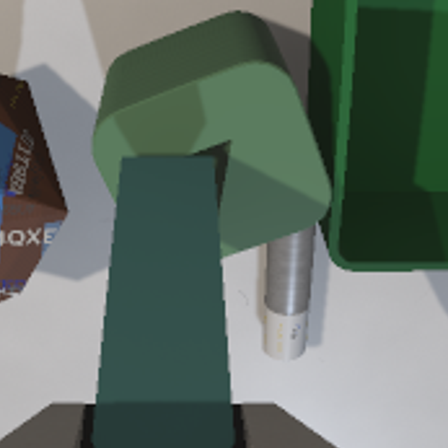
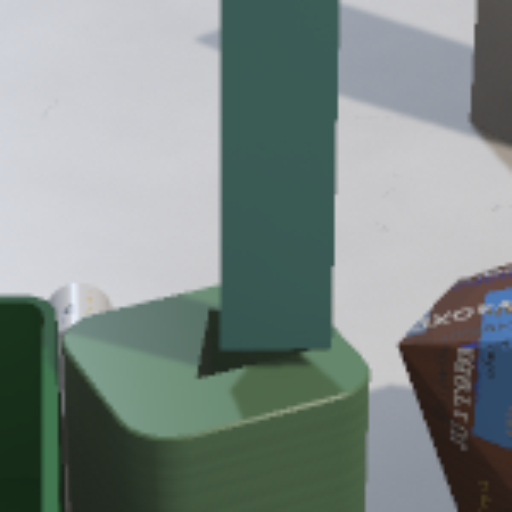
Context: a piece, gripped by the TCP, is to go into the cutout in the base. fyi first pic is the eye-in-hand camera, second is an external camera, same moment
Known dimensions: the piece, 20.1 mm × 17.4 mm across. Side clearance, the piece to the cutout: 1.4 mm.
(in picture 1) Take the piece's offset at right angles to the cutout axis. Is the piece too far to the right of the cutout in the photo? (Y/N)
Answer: N

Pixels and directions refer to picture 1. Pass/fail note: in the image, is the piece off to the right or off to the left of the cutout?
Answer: Off to the left

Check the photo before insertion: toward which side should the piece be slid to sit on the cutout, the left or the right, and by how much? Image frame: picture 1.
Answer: The right, 6 mm

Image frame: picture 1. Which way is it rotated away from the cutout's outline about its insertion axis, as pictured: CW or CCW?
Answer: CW

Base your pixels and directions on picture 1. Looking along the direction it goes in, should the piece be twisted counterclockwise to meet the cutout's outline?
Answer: Yes.

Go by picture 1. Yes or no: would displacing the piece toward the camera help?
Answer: No

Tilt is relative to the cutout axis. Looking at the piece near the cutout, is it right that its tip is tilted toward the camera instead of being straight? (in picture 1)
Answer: Yes

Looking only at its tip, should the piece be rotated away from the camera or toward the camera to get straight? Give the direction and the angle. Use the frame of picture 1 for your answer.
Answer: Away from the camera, 5.2°

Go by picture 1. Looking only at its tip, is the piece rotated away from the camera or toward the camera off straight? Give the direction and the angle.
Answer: Toward the camera, 5.2°
